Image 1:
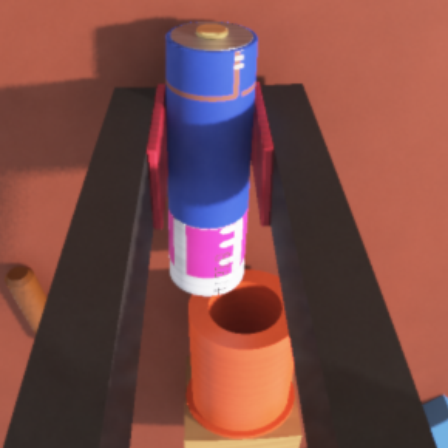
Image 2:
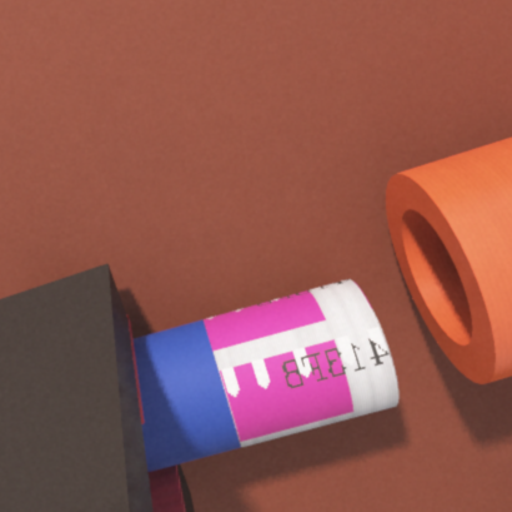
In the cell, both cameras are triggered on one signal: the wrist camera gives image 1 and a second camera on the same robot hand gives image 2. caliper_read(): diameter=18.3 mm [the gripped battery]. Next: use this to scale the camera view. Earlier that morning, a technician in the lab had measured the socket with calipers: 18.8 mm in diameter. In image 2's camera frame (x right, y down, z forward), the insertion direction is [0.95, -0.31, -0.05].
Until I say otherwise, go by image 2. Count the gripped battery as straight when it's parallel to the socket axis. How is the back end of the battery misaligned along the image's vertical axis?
Tilted up

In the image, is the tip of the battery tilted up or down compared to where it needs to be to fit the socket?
down

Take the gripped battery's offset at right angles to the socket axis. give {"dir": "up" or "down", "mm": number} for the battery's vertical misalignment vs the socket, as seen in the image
{"dir": "down", "mm": 6}

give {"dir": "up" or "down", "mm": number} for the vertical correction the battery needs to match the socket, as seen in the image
{"dir": "up", "mm": 6}

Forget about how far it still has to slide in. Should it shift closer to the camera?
Yes

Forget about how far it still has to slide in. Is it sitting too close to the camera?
No
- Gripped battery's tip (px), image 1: (206, 271)
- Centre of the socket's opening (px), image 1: (245, 307)
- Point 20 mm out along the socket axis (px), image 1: (247, 254)
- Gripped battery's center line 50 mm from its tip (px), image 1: (210, 101)
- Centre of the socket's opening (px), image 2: (434, 275)
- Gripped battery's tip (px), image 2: (372, 340)
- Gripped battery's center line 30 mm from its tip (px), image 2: (172, 395)
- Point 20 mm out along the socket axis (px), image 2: (291, 319)
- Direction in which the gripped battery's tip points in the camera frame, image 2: [0.96, -0.28, -0.06]
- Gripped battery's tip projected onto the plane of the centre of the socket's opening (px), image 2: (433, 322)
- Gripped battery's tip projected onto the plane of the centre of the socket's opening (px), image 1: (206, 293)
